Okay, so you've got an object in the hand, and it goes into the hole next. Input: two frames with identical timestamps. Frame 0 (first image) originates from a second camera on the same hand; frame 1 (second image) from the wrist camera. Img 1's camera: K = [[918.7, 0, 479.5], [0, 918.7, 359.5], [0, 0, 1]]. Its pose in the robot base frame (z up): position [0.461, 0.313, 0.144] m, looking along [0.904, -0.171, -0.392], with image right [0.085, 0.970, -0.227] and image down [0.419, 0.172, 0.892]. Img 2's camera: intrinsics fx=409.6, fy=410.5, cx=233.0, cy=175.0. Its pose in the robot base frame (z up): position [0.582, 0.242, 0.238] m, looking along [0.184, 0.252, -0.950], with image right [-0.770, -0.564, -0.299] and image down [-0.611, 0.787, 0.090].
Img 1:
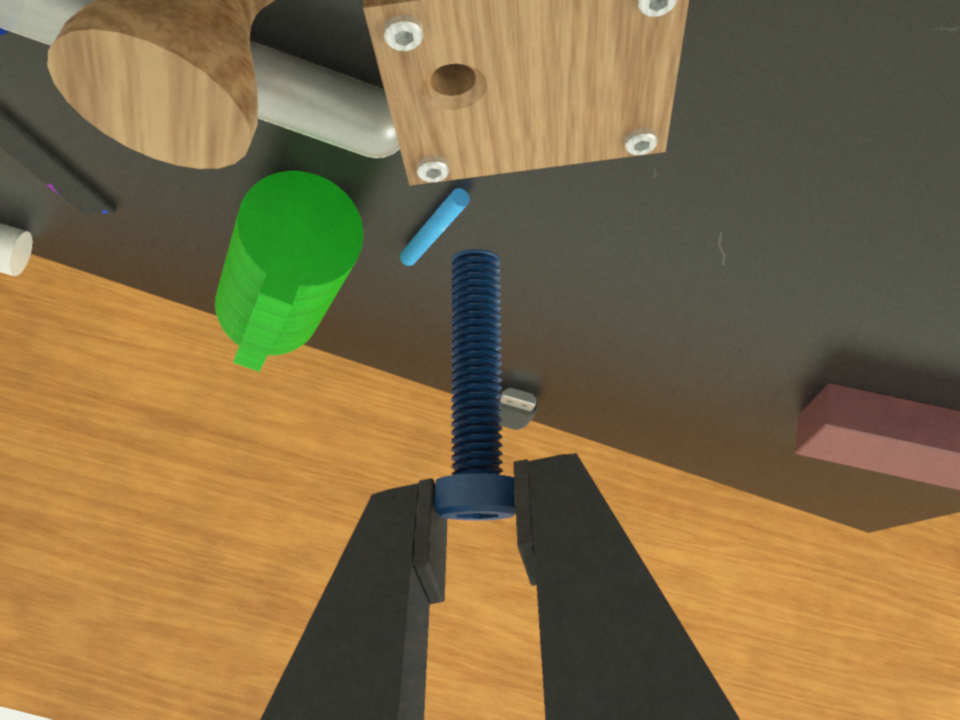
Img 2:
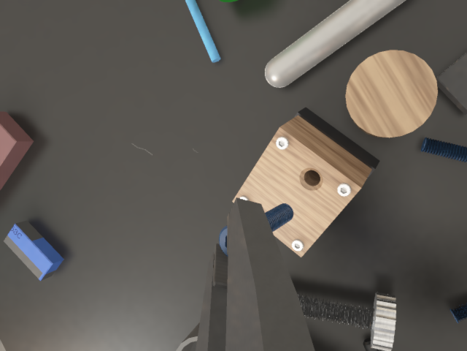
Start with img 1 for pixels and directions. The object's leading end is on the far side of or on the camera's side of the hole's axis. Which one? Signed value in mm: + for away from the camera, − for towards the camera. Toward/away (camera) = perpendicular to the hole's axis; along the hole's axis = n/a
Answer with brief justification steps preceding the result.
Img 1: tip at (475, 258), hole at (453, 87)
Img 2: tip at (285, 212), hole at (311, 179)
Let g be the gap along the axis, d the offset away from img 1's camera, and s the offset to the right in img 1
s ≈ 0.5 mm
In img 1 it looks 26.3 mm out along the axis: 0.75 g + 0.67 d = 26.3
In img 2 it looks 1.2 mm across the axis (right is positive): -1.0 d + 0.04 s = 1.2
Solving: g = 36.1 mm, d = -1.2 mm
Answer: -1.2
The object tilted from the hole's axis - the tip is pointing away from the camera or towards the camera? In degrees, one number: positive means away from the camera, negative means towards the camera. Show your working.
If it were straight, the object would be seen about 58° from end-on
It's seen about 67° from end-on
Its tail end leans 67 - 58 = 9° away from the camera, so its tip points towards the camera
Answer: -9
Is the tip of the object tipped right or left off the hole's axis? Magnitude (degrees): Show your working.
Tip at (475, 258)
30 mm back along its center line: (476, 442)
If it were straight, that would be at (495, 433)
The difference has a component of 19.3 px left
At about 6.75 px/mm, that's 19.3 / 6.75 = 2.9 mm
Its tail end leans asin(2.9 / 30) = 6° that way, so its tip points right
Answer: right, 6 deg
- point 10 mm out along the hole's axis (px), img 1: (458, 132)
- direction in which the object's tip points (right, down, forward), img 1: [-0.01, -0.96, 0.29]
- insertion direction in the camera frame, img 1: [-0.10, -0.90, 0.43]
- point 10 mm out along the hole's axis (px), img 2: (304, 186)
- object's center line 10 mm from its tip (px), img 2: (274, 218)
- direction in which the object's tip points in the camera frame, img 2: [0.52, -0.17, 0.84]
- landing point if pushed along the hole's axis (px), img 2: (312, 181)
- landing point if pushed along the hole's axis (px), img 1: (456, 82)
